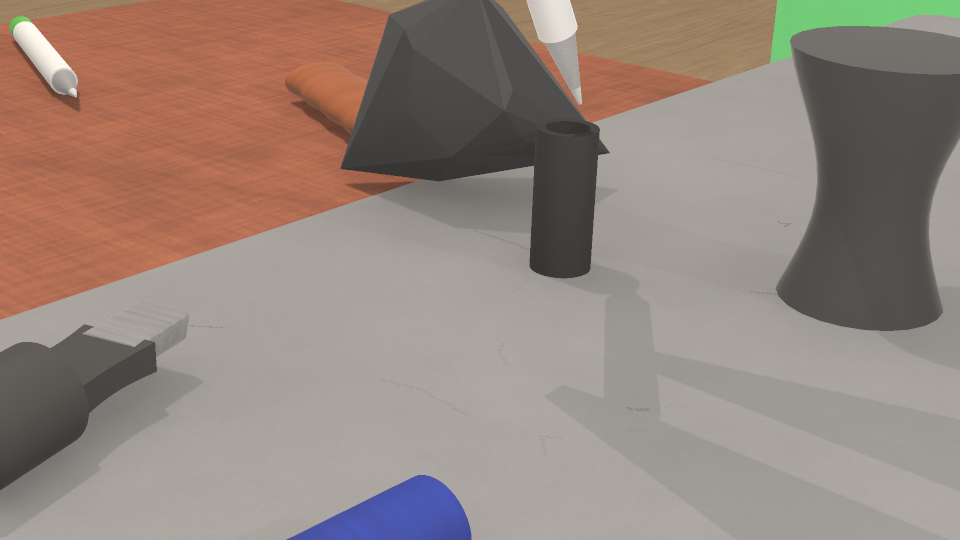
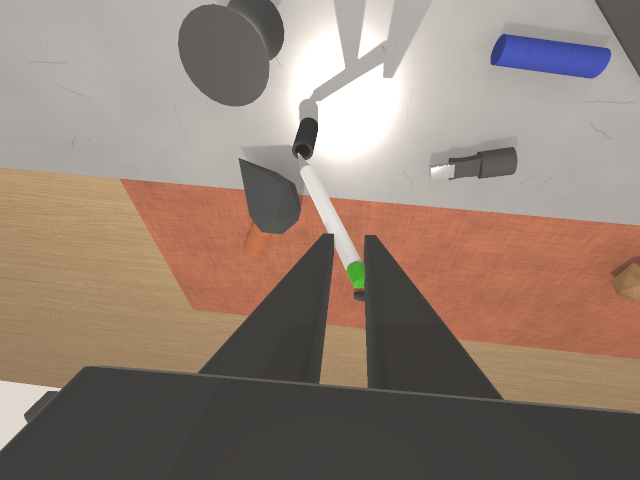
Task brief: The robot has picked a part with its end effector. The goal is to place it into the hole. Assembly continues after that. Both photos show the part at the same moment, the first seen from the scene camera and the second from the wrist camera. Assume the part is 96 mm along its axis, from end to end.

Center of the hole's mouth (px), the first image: (568, 127)
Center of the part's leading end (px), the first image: (580, 103)
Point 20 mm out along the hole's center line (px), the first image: (573, 32)
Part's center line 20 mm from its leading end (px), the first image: (554, 21)
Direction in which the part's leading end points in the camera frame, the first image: [0.30, 0.73, 0.61]
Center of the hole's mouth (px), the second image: (302, 151)
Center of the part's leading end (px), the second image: (298, 153)
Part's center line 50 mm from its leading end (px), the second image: (326, 209)
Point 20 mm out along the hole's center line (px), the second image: (297, 169)
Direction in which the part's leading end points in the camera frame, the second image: [-0.33, -0.74, 0.58]
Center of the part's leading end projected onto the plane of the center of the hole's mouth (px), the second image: (299, 148)
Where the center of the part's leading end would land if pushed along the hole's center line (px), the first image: (578, 126)

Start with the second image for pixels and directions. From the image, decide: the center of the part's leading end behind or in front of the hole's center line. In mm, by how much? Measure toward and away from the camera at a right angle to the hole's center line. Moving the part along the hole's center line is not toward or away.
In front, 0.8 mm

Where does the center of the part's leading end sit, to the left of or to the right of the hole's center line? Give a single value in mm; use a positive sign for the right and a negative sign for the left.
-2.2

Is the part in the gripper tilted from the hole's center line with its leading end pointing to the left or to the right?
Left
